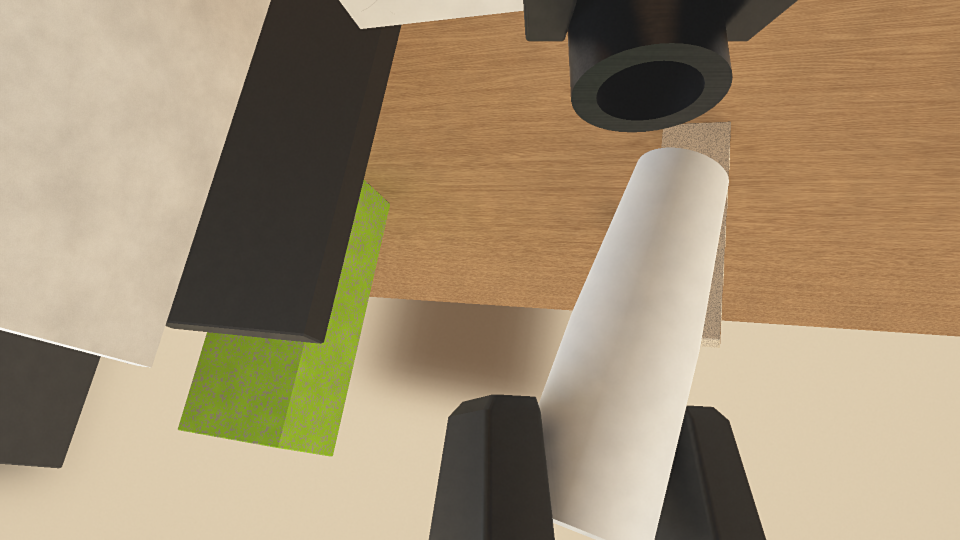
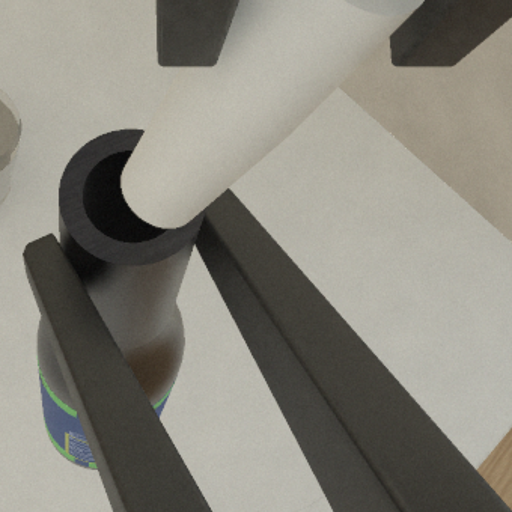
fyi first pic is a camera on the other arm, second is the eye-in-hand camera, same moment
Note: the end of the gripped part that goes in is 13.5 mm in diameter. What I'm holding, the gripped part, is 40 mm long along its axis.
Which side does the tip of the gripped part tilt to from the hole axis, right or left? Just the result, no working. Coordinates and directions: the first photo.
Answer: Right
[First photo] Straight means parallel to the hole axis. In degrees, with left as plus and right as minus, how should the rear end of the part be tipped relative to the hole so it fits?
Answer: -19°
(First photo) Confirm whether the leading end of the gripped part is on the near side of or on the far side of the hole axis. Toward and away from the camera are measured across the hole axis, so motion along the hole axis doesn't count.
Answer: Near side
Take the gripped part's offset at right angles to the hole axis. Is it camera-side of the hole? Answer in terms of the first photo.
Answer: Yes.
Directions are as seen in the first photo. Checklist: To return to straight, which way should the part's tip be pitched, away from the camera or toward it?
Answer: The tip should be pitched 9° toward the camera.
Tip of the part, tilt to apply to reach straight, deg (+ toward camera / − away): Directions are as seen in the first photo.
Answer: 9°
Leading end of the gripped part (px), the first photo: (681, 175)
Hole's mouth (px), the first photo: (649, 92)
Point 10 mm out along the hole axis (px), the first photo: (655, 161)
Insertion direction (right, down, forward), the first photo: [0.00, -0.95, 0.30]
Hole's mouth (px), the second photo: (132, 196)
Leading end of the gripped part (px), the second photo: (160, 190)
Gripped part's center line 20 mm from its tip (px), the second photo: (242, 90)
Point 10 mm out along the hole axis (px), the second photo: (137, 162)
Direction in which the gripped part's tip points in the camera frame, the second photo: [-0.33, 0.32, 0.89]
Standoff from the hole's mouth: 15 mm
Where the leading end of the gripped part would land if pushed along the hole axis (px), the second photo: (149, 239)
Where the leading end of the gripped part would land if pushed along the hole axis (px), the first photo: (669, 61)
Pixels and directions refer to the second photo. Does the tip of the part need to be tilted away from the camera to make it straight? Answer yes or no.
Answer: yes
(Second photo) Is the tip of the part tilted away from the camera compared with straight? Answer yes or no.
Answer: no
